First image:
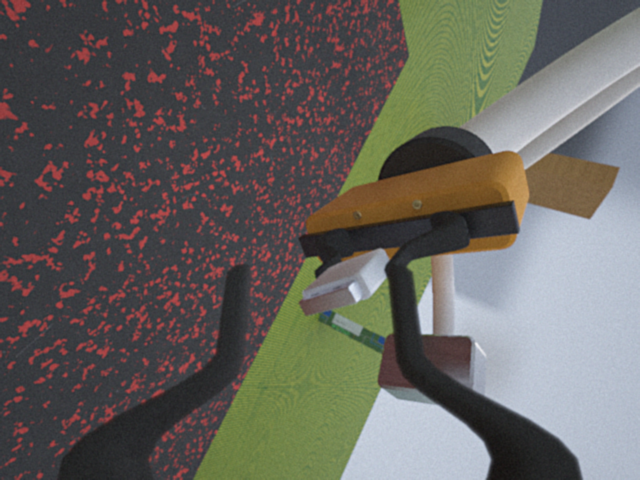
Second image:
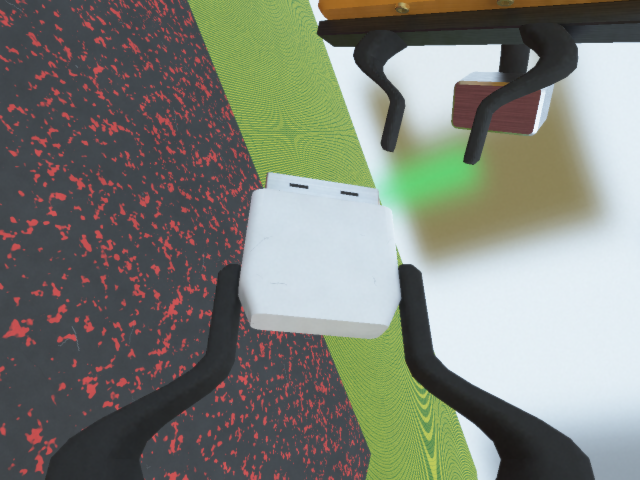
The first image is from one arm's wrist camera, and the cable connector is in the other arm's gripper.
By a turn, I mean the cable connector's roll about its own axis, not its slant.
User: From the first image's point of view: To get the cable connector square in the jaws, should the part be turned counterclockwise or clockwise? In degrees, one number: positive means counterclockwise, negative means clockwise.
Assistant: -12

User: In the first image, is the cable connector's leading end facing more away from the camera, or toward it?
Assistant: Toward

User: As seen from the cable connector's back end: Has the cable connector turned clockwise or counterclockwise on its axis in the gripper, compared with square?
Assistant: Clockwise

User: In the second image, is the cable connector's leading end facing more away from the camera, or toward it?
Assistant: Away
